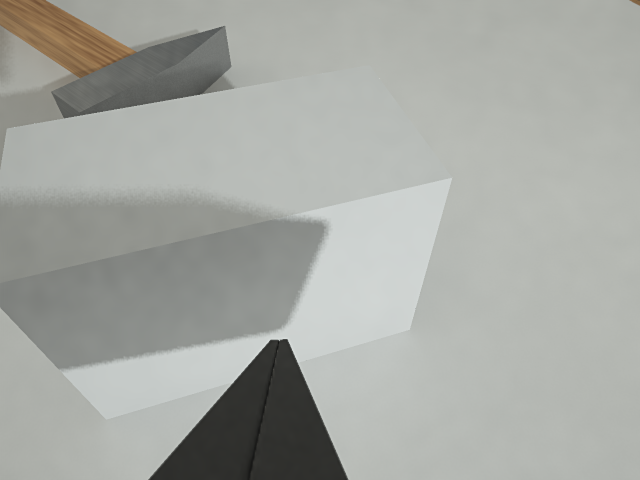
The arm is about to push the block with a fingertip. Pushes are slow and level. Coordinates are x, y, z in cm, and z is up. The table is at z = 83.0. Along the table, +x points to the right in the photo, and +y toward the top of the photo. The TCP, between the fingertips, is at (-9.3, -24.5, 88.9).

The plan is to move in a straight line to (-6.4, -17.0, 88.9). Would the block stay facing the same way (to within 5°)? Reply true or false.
false
